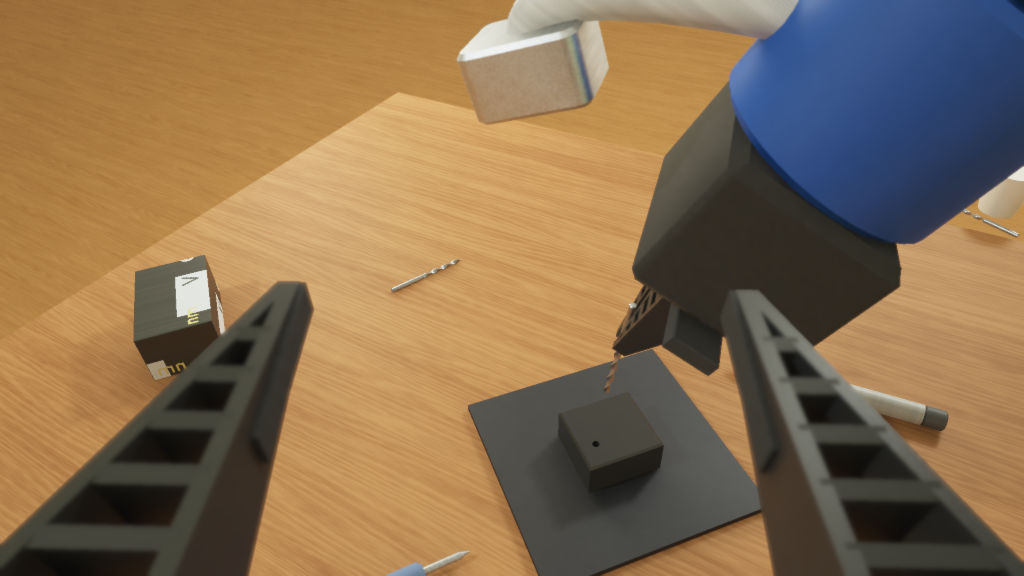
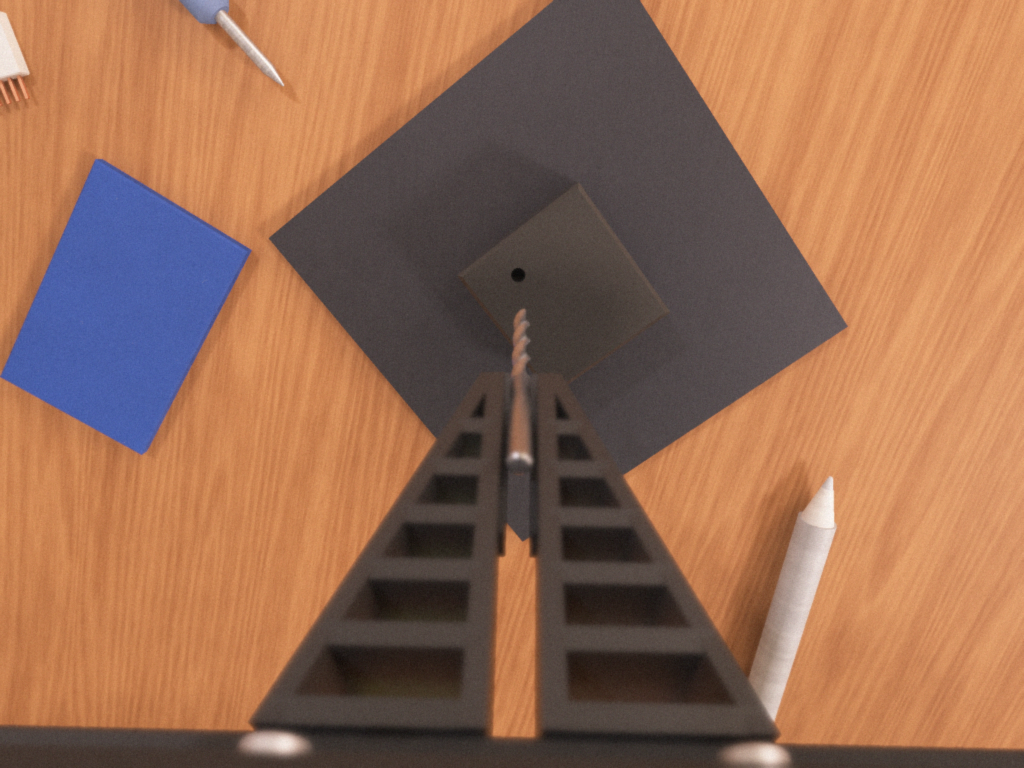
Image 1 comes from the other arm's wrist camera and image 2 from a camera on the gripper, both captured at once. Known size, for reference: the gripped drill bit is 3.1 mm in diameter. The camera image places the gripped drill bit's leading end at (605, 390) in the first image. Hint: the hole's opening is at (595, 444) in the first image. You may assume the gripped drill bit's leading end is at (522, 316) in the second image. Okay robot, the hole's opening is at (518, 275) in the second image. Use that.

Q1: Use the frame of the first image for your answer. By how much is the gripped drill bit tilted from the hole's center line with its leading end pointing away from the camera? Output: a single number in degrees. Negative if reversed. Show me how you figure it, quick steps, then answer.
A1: If it were straight, the gripped drill bit would be seen about 42° from end-on
It's seen about 42° from end-on
Its back end leans 42 - 42 = 0°
Final answer: 0

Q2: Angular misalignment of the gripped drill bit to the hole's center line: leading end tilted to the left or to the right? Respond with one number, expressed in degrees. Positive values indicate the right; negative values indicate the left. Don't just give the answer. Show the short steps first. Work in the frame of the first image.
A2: Leading end at (605, 390)
50 mm back along its center line: (632, 308)
If it were straight, that would be at (612, 304)
The difference has a component of 19.7 px to the right
At about 2.62 px/mm, that's 19.7 / 2.62 = 7.5 mm
Its back end leans asin(7.5 / 50) = 9° that way, so its leading end points to the left
Final answer: -9

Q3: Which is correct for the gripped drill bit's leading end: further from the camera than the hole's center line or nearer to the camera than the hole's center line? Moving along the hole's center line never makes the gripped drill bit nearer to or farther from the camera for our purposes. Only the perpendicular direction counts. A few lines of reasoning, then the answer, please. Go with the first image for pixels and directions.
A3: Leading end at (605, 390), hole at (595, 444)
Gap along the axis ≈ 36.5 mm
Pushed straight in, it lands at (601, 442)
Its miss has a component of 1.7 px further from the camera
Scale that way ≈ 1.73 px/mm
Offset = 1.7 / 1.73 = 1.0 mm
Final answer: further

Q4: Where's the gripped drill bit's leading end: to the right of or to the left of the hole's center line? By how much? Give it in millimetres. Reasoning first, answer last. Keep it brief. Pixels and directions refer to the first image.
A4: Leading end at (605, 390), hole at (595, 444)
Gap along the axis ≈ 36.5 mm
Pushed straight in, it lands at (601, 442)
Its miss has a component of 5.6 px to the right
Scale that way ≈ 2.16 px/mm
Offset = 5.6 / 2.16 = 2.6 mm
Final answer: right, 2.6 mm

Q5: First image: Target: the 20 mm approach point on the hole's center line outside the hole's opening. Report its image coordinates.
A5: (597, 416)

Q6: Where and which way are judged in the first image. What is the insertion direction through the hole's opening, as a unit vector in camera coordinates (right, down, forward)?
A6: [0.03, 0.76, 0.64]

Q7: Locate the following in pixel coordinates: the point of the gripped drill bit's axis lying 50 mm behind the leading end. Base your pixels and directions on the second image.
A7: (519, 456)

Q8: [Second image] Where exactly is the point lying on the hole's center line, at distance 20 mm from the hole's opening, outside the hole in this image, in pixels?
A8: (516, 288)

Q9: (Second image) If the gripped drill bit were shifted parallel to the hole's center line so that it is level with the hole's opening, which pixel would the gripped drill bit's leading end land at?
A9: (523, 285)

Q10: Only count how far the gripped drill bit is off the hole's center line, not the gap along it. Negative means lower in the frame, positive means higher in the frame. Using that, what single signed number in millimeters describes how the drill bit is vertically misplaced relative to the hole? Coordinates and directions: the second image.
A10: -2.4 mm
